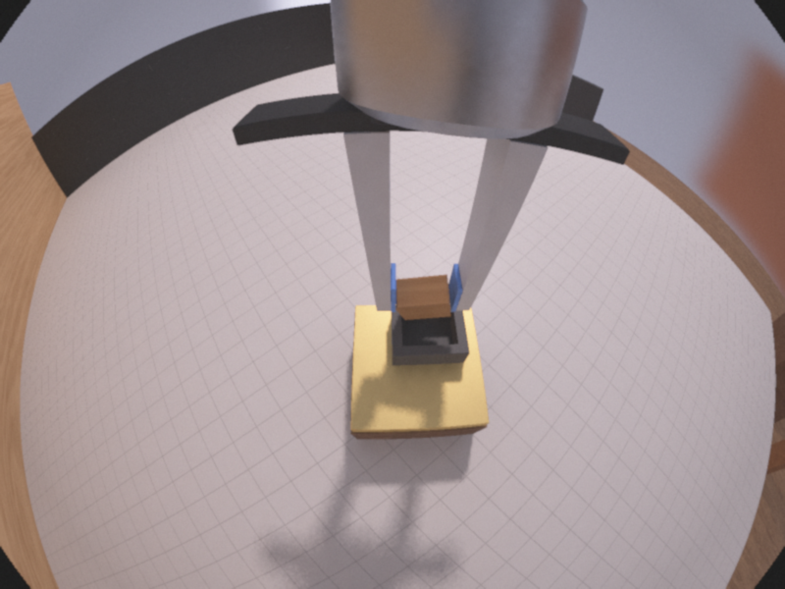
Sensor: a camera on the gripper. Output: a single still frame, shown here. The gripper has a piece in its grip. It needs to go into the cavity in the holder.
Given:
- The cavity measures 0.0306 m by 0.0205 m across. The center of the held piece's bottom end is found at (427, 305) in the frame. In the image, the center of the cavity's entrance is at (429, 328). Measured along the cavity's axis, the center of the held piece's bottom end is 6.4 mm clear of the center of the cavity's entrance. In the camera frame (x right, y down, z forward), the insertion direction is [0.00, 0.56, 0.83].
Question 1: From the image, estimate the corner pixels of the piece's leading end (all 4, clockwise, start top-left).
(406, 295), (447, 292), (448, 315), (407, 318)

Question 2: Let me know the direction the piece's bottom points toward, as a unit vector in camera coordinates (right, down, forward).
[0.20, 0.25, 0.95]

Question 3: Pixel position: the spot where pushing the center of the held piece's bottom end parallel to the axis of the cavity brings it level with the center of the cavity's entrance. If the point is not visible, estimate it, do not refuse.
(426, 311)

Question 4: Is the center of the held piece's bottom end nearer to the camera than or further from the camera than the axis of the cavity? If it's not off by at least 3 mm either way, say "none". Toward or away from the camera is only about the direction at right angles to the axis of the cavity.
further

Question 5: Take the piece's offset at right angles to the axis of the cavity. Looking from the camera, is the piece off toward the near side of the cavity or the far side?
Far side

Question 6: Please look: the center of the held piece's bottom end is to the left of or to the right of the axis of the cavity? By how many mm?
left, 3.9 mm

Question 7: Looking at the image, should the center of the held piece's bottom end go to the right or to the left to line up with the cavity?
right

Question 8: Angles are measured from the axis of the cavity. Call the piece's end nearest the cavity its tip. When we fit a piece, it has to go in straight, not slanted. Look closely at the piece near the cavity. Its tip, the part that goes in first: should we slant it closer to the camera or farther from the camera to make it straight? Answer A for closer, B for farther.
A

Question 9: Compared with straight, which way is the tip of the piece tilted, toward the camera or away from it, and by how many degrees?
Away from the camera, 21°
